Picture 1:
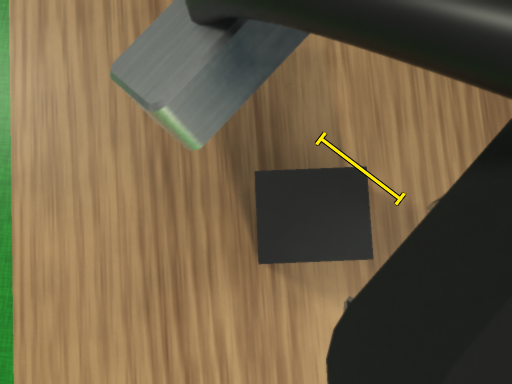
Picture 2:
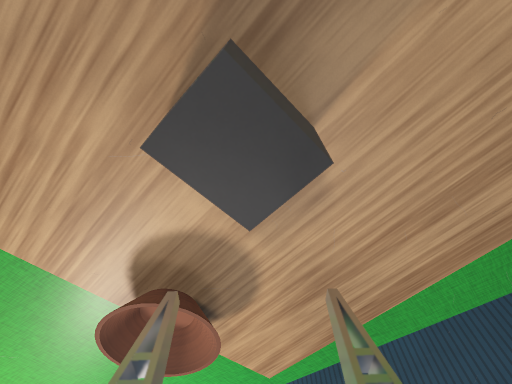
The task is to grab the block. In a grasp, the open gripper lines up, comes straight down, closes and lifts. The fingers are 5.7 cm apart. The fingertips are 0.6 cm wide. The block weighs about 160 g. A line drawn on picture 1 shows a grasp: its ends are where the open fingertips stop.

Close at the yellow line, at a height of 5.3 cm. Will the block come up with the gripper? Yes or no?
No
